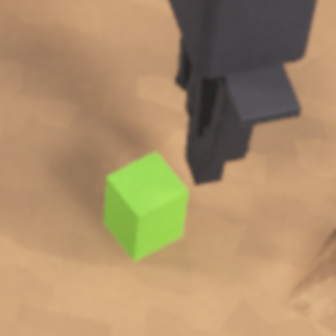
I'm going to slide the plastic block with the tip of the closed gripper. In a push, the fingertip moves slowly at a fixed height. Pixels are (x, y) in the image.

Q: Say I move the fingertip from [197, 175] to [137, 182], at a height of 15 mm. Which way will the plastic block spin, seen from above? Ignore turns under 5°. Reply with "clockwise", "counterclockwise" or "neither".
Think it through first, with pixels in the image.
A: In the image, it goes mostly left.
The center of mass is at [144, 207].
The push's line passes above the center of mass.
Pushing left, above the center of mass, turns it counterclockwise.
Answer: counterclockwise
